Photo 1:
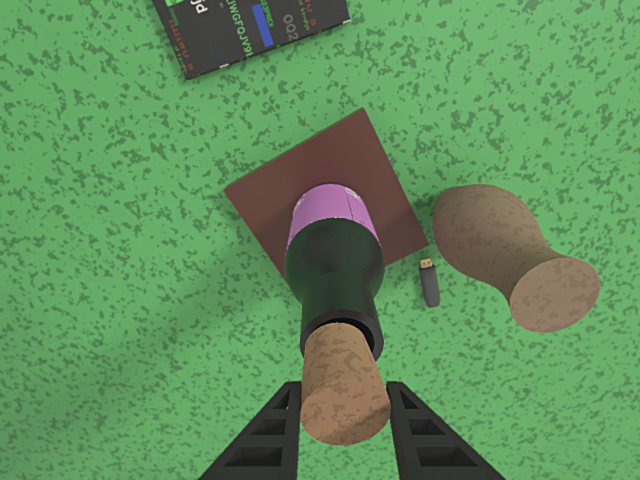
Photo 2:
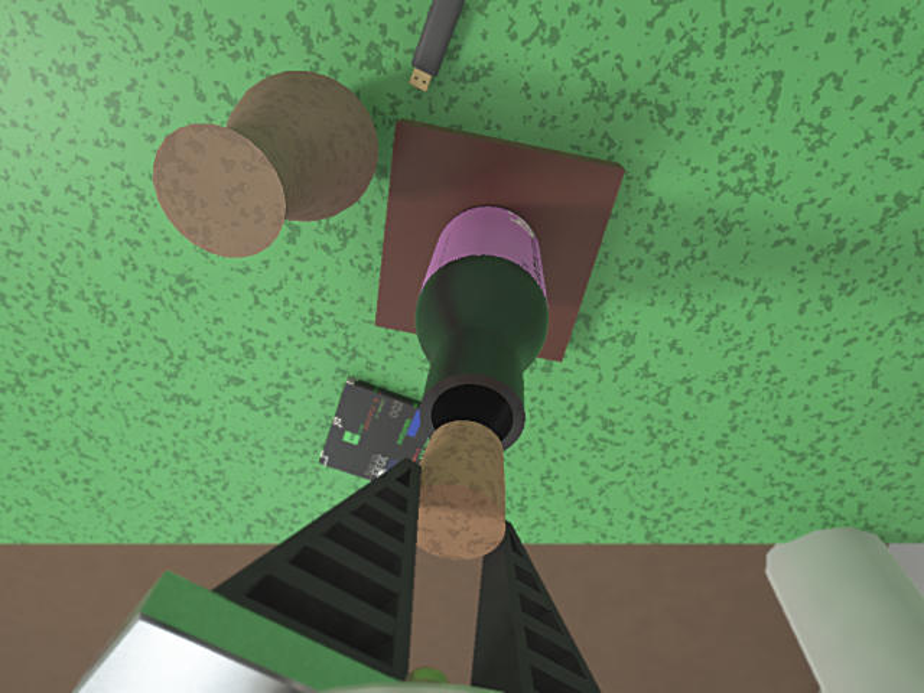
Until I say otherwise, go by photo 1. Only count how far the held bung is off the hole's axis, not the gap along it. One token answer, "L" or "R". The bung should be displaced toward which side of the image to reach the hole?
R
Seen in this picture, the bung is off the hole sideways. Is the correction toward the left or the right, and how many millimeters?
Toward the right, 2.0 mm
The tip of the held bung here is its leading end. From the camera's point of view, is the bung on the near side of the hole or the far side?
The near side.
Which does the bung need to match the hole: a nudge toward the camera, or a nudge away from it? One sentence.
It needs a nudge away from the camera.
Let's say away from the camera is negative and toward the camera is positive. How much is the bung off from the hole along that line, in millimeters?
+4.9 mm
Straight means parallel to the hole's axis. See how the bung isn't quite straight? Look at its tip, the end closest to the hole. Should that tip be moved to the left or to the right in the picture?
Right
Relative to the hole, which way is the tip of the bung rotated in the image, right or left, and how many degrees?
Left, 3.3 degrees
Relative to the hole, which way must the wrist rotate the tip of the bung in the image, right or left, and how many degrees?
Right, 3.3 degrees
